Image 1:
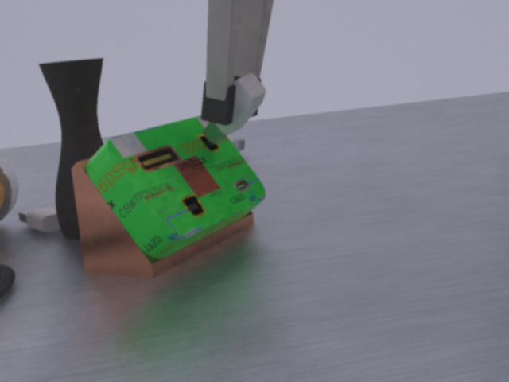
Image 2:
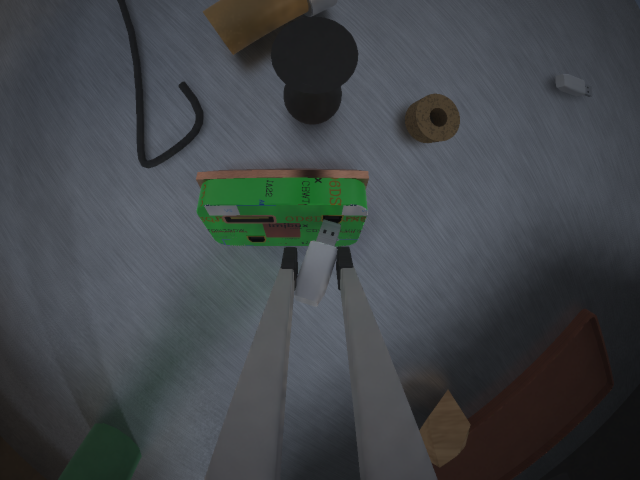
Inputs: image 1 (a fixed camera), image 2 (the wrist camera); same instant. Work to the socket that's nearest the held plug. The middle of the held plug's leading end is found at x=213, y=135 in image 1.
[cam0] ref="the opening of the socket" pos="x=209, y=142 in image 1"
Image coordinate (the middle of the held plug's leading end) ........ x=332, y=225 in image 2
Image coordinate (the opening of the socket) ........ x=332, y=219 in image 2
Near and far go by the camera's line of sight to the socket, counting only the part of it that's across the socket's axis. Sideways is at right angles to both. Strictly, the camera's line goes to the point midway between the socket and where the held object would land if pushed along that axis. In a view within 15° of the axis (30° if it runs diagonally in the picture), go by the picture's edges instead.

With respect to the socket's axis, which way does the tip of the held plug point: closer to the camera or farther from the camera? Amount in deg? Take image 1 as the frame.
18° farther
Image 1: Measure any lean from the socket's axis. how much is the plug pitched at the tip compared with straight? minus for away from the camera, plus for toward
-18°
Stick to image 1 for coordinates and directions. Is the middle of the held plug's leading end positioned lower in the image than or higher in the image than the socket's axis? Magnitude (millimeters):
1 mm higher
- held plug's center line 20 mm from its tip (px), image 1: x=234, y=109
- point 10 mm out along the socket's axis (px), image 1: x=224, y=128
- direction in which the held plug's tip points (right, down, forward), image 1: [-0.46, 0.49, 0.74]
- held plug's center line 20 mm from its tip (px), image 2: x=318, y=265
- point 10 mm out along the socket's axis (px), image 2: x=332, y=239
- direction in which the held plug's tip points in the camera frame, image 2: [0.31, -0.86, 0.40]
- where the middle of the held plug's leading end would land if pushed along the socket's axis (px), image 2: x=332, y=218
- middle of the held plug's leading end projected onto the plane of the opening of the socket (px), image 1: x=208, y=140
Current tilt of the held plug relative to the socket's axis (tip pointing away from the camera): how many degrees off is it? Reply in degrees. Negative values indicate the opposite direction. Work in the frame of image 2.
3
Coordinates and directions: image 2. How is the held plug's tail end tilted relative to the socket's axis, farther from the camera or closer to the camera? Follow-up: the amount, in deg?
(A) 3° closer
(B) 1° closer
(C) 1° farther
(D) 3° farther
A
